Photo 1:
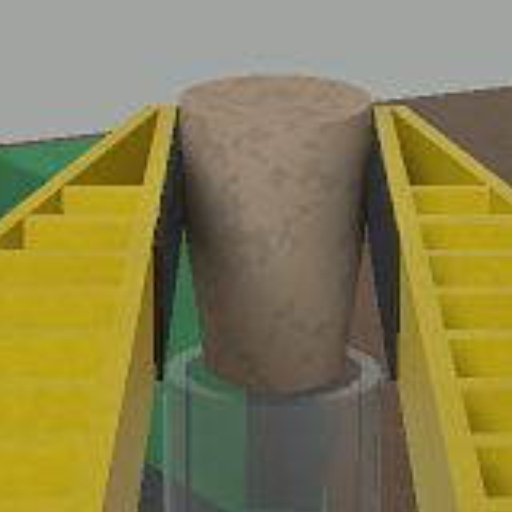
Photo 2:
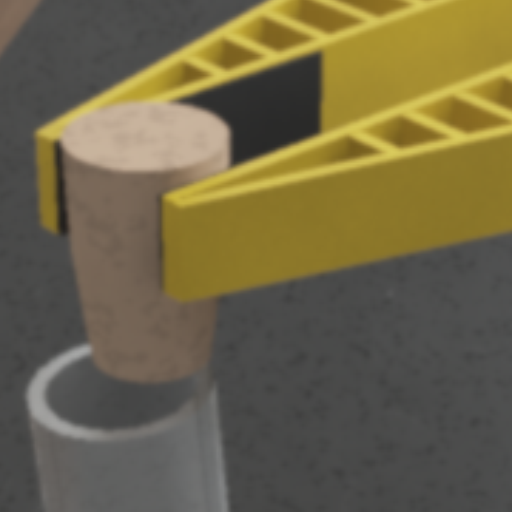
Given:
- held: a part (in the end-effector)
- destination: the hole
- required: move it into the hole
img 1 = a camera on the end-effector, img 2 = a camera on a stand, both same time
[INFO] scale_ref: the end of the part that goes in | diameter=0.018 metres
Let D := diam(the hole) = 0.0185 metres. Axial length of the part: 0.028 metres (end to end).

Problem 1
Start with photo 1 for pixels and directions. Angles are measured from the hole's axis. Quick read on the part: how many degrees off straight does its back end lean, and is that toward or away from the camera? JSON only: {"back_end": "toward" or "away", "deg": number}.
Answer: {"back_end": "toward", "deg": 5}
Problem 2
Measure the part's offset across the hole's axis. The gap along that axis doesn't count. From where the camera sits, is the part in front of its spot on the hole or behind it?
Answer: in front
